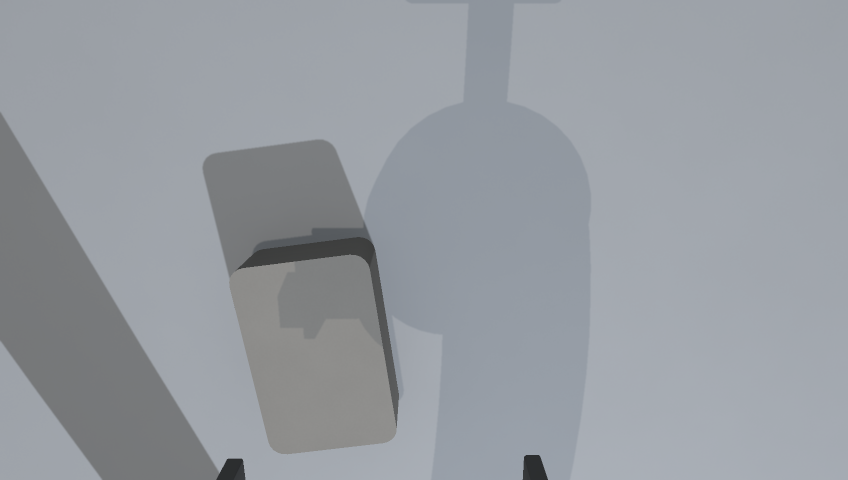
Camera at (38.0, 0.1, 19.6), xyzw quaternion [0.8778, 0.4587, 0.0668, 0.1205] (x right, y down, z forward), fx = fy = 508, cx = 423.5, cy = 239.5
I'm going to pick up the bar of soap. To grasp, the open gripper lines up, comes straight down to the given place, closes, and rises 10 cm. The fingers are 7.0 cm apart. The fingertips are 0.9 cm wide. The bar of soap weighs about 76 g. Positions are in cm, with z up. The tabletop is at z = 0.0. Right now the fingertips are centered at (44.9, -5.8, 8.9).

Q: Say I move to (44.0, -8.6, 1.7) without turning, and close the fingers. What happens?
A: It's held firmly, and lifts cleanly.

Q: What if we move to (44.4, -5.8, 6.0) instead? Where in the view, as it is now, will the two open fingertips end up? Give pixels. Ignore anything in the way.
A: (264, 393) and (495, 390)
